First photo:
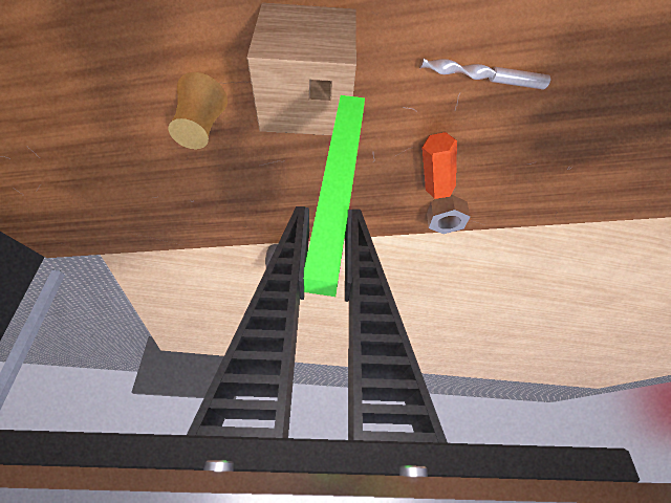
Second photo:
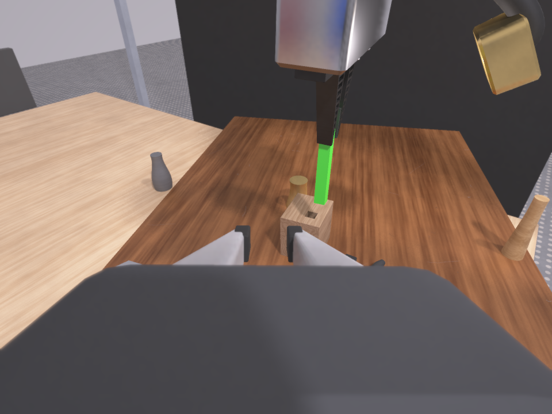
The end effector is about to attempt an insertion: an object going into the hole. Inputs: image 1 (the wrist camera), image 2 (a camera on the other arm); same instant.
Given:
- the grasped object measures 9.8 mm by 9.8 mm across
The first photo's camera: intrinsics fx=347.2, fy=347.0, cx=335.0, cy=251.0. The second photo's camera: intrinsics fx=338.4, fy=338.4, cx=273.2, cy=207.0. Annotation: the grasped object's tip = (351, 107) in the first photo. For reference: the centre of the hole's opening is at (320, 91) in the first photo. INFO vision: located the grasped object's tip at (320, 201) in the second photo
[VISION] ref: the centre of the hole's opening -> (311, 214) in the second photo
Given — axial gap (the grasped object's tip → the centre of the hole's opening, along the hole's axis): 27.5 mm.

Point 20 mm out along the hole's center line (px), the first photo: (317, 118)
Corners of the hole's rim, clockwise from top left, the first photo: (309, 80), (331, 81), (330, 101), (309, 99)
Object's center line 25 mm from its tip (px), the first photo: (344, 150)
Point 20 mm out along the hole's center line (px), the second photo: (312, 197)
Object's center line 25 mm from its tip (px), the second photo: (323, 176)
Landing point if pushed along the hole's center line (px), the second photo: (318, 225)
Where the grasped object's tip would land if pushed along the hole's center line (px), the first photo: (351, 67)
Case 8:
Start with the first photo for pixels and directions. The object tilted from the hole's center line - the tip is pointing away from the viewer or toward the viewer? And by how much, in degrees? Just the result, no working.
1° toward
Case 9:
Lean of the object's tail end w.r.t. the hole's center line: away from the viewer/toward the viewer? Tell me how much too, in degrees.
1° away
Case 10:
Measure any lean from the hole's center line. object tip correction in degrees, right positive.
-6
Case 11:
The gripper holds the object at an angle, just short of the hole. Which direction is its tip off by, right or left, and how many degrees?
Right, 6 degrees
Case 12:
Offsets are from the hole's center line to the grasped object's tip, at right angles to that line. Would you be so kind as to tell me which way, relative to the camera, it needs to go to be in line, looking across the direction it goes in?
Away from the camera
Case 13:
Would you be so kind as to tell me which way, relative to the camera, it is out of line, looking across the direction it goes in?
Toward the camera
